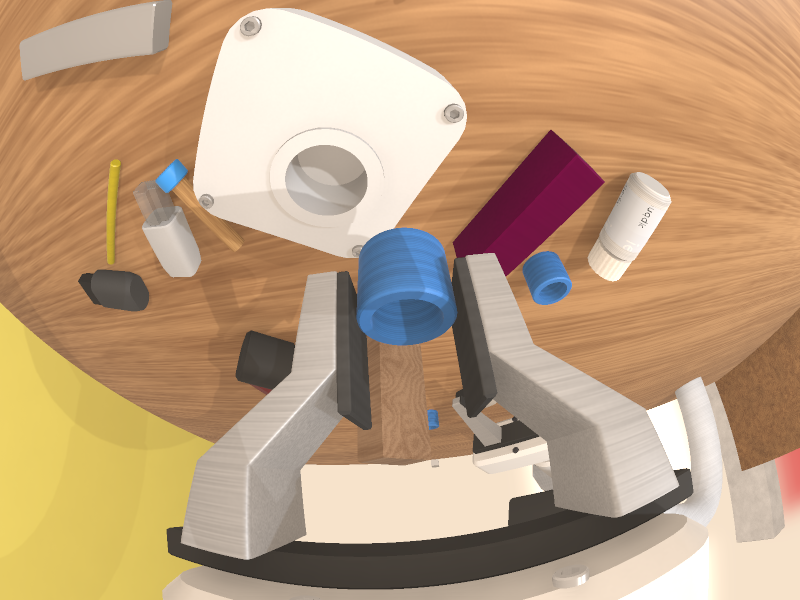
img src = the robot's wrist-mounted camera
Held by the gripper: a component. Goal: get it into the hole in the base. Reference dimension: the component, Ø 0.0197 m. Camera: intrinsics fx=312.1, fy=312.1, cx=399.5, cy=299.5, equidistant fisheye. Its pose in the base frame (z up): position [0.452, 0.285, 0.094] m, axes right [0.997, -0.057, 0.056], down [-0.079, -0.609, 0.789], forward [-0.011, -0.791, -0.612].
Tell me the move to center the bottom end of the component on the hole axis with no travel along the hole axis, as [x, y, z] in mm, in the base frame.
[-18.5, 9.3, 0.0]

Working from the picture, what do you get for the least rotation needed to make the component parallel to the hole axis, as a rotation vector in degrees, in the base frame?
[0, 0, 0]

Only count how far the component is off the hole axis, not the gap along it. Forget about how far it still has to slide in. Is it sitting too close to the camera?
No

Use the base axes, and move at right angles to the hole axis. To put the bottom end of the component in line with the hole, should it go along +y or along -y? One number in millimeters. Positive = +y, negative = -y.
9.3
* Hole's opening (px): (325, 182)
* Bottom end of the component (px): (402, 261)
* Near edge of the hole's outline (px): (325, 144)
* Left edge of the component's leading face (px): (358, 259)
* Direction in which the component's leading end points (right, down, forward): [-0.06, -0.79, 0.61]
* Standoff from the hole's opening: 23.2 mm
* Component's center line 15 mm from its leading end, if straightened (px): (406, 315)
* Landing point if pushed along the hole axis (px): (397, 203)
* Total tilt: 0°
